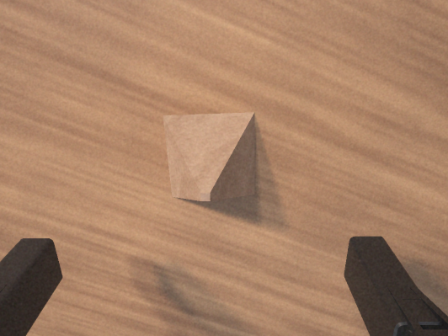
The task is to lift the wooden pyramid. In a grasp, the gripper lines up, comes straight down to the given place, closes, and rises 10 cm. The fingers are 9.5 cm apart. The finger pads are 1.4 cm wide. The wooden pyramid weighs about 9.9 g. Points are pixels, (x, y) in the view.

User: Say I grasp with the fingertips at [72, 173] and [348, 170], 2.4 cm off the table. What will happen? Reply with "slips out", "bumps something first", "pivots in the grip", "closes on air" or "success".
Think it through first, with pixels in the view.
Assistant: Way in: clear.
The fingers overlap it by 1.2 cm from their tips.
Width at the pads: 1.2 cm
Once gripped, the pads press on it about 25° from head-on.
Weight: about 9.9 g
Center of mass: [209, 165], 0.2 cm horizontally from the middle of where it's gripped
The pads can hold that.
Answer: success
